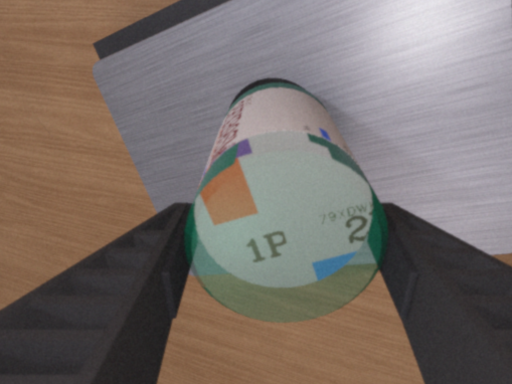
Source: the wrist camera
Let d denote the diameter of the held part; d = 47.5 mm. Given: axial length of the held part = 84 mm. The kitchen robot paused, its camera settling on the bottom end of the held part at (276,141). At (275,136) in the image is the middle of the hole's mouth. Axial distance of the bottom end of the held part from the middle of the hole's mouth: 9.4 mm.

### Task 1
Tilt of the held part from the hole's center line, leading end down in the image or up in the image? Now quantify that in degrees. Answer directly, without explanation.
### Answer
0°
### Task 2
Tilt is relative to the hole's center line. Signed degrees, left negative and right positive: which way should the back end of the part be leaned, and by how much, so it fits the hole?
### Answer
-21°
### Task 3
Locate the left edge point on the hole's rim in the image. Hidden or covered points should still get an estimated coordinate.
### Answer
(225,130)
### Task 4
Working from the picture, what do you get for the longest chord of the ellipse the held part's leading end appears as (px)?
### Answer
104
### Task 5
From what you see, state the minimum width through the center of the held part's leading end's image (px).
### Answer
101
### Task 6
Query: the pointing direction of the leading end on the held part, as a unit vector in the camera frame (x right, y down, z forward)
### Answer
[0.00, -0.51, 0.86]
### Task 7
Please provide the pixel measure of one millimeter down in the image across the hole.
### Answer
2.2
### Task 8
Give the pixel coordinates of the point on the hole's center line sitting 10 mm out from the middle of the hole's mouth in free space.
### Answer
(267,142)
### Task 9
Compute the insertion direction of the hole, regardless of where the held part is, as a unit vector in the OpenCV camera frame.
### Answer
[0.35, -0.48, 0.80]
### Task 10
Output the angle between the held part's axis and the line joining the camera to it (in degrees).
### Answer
17
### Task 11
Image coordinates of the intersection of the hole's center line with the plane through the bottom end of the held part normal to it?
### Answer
(267,142)
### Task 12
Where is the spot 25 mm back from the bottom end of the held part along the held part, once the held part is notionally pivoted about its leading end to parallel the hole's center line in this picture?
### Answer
(254,161)
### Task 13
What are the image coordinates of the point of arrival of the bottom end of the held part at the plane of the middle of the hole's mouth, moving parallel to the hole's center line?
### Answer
(283,135)
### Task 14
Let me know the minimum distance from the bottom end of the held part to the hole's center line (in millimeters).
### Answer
4.2
